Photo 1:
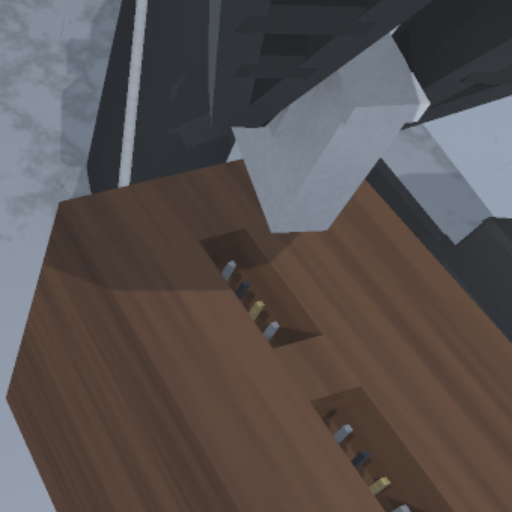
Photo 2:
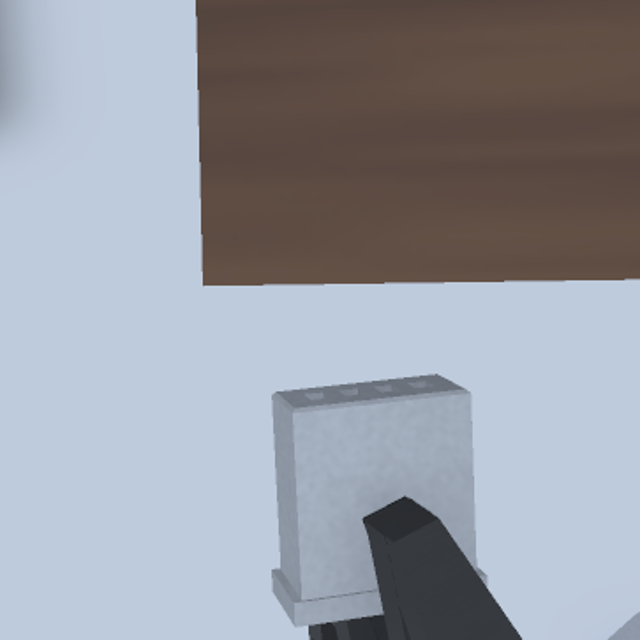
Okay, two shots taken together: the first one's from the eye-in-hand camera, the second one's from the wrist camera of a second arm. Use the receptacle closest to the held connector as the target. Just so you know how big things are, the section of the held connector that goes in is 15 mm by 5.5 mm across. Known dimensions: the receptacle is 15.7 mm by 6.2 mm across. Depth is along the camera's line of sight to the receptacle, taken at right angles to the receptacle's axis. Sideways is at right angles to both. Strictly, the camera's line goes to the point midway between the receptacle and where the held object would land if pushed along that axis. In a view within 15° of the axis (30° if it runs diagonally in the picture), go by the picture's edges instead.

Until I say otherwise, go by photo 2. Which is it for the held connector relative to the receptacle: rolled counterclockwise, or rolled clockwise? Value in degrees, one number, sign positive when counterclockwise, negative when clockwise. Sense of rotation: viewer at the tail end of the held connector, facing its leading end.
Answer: -14.7
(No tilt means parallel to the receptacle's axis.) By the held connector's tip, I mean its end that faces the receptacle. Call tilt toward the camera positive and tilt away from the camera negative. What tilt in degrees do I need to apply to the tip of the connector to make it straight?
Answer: -2.2°
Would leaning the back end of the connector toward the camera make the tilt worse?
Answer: No
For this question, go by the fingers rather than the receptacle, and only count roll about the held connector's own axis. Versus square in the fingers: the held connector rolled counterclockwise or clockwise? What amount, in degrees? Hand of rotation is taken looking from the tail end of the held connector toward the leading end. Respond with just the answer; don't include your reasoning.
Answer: Counterclockwise, 4.6°
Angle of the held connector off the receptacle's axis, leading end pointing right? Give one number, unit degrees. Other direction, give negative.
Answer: -1.5
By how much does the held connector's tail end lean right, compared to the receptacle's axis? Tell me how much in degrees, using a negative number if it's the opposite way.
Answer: 1.5
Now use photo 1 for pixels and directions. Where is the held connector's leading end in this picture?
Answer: (275, 176)
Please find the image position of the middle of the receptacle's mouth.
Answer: (258, 285)
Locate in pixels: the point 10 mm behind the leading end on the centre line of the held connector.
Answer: (317, 104)
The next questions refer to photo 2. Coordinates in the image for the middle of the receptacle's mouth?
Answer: (436, 245)
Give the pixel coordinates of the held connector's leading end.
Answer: (369, 390)
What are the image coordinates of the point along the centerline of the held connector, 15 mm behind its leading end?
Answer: (376, 565)
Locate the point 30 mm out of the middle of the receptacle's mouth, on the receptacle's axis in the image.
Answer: (439, 605)
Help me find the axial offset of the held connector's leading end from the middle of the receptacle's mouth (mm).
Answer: 11.8 mm
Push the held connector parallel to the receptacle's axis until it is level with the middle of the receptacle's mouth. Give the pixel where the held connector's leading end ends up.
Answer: (367, 247)
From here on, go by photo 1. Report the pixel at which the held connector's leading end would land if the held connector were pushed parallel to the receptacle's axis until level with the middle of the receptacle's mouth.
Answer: (233, 248)
